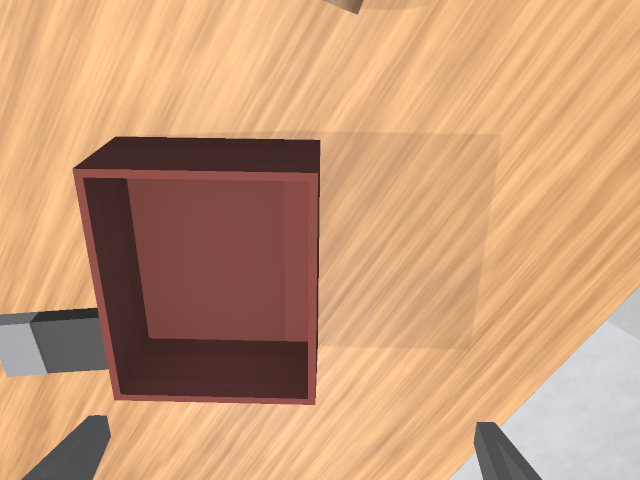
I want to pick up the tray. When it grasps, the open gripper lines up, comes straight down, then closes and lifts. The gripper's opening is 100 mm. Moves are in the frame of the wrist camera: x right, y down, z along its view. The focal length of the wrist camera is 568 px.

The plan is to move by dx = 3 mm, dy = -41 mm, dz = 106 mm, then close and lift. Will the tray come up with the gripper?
No
